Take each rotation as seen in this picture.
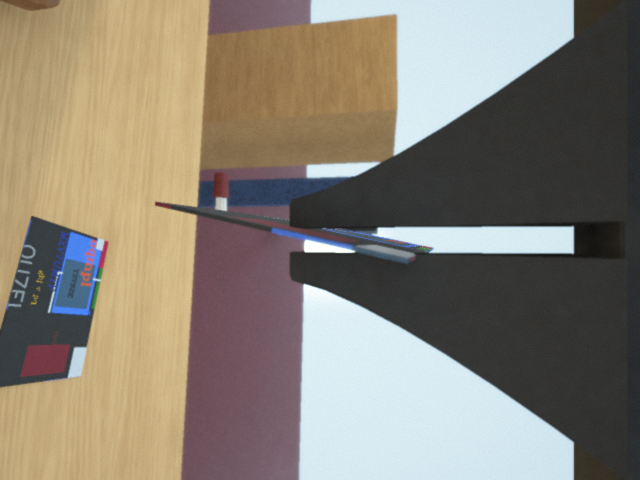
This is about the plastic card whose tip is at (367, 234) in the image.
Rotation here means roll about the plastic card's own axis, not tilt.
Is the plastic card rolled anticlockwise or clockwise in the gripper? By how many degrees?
Clockwise, 12°
